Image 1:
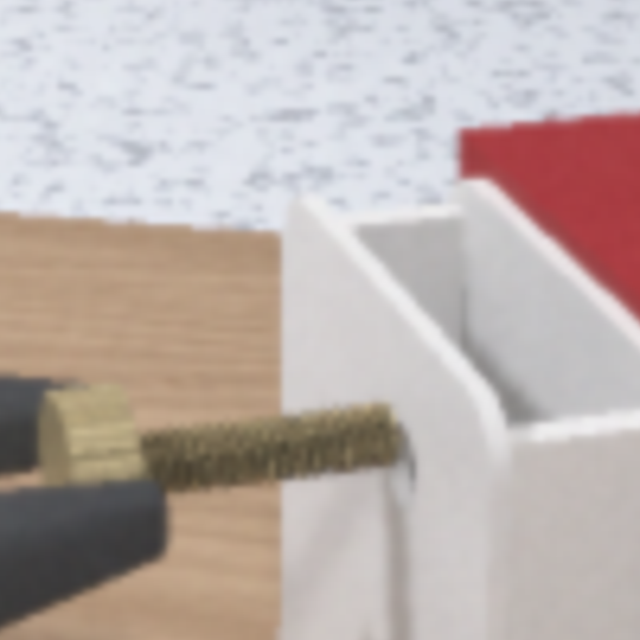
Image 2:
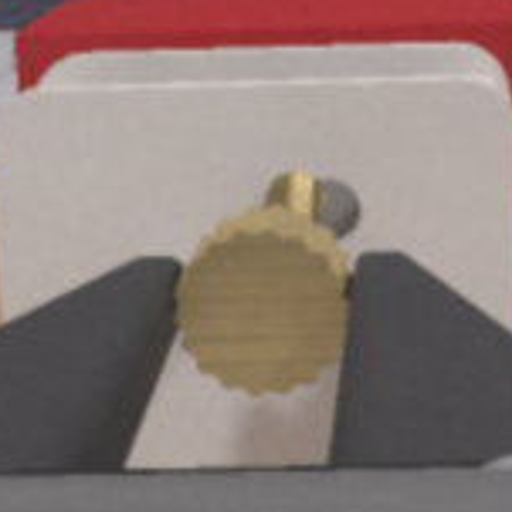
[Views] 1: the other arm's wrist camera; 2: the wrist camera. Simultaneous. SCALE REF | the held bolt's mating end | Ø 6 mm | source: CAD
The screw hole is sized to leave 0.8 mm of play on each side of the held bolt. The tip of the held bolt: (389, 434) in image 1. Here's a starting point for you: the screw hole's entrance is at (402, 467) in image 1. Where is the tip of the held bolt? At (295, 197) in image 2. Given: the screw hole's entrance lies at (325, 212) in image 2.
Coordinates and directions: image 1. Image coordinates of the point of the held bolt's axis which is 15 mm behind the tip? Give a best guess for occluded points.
(221, 455)

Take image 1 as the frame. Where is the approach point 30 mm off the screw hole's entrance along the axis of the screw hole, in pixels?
(57, 512)

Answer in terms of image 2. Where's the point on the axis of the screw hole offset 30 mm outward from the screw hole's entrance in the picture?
(299, 338)

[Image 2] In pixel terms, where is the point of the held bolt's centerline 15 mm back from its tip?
(280, 250)

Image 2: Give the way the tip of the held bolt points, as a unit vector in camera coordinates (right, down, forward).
[0.02, -0.16, 0.99]

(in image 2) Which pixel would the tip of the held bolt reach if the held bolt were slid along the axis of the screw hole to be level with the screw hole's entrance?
(295, 196)

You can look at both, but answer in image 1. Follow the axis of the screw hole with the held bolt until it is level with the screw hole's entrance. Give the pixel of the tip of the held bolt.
(391, 433)

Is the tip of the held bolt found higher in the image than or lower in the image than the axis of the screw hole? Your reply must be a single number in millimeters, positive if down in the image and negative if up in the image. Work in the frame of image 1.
-2.9

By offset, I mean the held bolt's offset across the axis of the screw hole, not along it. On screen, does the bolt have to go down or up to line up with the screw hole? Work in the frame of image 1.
Down

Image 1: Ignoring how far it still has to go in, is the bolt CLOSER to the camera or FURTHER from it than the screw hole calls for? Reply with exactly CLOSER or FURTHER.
FURTHER

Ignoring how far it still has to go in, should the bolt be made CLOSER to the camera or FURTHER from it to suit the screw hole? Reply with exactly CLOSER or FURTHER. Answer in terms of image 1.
CLOSER

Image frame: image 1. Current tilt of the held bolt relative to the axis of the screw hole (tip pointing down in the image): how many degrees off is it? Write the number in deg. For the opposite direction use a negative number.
0

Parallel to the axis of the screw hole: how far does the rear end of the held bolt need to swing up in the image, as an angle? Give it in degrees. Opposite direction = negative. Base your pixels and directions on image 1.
0

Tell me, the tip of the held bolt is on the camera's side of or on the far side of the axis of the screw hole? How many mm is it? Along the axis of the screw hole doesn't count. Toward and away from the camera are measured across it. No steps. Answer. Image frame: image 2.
0.9 mm to the camera's side
